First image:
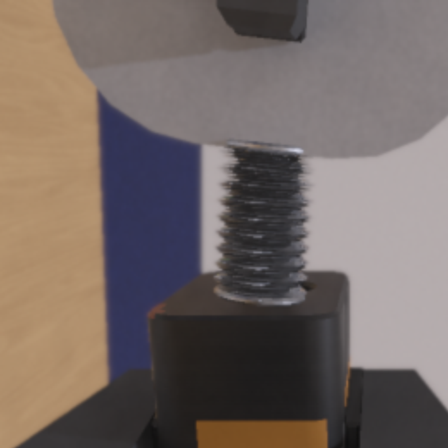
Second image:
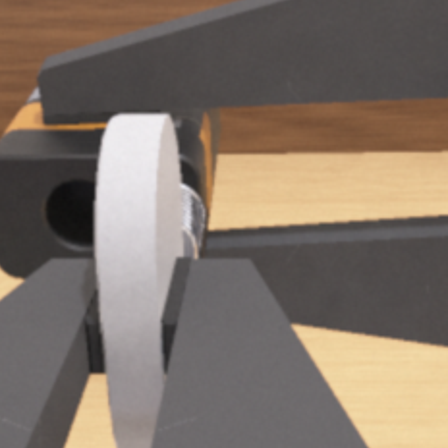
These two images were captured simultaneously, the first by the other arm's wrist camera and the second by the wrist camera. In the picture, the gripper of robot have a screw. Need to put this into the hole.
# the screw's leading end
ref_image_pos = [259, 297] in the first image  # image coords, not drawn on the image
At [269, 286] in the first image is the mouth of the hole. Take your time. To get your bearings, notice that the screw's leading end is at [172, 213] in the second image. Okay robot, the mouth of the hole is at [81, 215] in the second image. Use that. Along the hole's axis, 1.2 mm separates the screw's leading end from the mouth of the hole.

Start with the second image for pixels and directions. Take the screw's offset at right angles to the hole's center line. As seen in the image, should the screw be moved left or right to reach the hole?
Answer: Left

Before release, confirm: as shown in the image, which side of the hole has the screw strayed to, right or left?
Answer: Right

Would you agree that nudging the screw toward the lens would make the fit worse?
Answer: Yes

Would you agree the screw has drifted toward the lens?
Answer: Yes

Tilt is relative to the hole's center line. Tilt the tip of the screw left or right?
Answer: Left

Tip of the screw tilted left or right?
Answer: Right

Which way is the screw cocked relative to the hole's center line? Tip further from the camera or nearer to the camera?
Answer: further
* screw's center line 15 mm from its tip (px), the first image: [268, 150]
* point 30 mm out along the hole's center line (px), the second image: [38, 321]
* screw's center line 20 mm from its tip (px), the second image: [157, 264]
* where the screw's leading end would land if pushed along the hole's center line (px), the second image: [172, 210]
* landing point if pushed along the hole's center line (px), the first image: [260, 308]

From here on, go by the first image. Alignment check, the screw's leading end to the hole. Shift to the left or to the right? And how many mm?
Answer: 1 mm right

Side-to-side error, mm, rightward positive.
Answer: -1 mm
